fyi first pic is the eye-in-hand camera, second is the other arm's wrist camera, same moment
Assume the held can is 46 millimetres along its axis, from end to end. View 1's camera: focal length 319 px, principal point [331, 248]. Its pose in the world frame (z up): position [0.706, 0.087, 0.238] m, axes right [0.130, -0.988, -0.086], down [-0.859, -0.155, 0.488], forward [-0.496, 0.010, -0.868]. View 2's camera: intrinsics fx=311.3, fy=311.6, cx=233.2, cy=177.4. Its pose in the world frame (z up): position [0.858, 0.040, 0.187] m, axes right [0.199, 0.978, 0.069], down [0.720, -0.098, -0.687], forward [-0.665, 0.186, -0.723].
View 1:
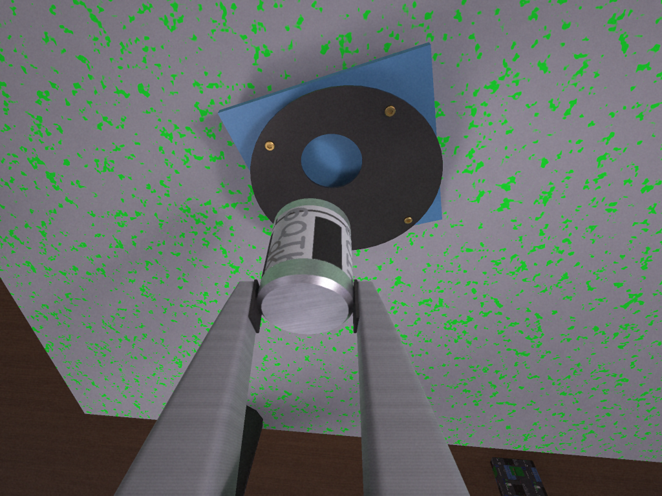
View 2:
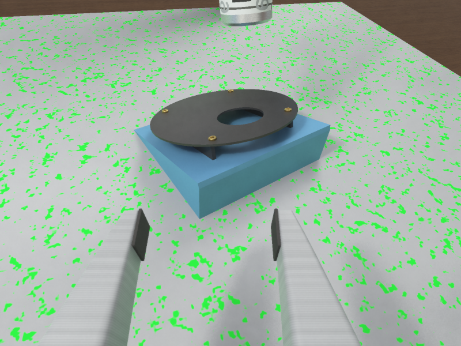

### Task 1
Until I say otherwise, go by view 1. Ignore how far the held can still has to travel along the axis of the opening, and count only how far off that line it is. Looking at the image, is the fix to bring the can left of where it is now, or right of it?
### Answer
The fix is to bring it right.

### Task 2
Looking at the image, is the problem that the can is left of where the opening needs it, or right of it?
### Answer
It's left of it.

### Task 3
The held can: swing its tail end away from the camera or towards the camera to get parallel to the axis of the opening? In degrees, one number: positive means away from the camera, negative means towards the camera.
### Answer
+2

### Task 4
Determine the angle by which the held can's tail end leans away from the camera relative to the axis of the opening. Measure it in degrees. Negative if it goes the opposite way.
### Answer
-2

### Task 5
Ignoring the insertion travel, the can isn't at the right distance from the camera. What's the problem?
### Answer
It's too close to the camera.

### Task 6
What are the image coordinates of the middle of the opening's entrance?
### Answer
[331, 163]

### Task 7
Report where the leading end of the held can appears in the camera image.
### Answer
[312, 227]

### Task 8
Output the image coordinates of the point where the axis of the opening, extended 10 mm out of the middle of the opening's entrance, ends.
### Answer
[331, 171]

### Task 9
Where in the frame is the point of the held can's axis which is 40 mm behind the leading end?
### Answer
[306, 297]

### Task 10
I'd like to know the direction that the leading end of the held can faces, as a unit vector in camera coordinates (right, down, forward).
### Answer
[0.01, -0.69, 0.72]

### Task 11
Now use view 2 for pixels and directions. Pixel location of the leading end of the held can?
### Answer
[246, 22]

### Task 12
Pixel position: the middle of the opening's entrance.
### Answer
[240, 115]

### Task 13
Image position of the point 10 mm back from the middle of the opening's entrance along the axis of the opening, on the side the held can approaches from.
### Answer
[239, 103]

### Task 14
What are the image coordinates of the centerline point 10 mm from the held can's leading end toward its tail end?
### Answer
[245, 5]

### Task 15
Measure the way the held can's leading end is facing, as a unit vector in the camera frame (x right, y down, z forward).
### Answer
[0.08, 0.83, 0.56]

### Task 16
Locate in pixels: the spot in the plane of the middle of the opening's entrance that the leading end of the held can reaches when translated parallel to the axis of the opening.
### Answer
[253, 116]

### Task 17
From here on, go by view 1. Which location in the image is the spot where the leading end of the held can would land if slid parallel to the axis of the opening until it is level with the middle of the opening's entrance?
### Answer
[317, 151]
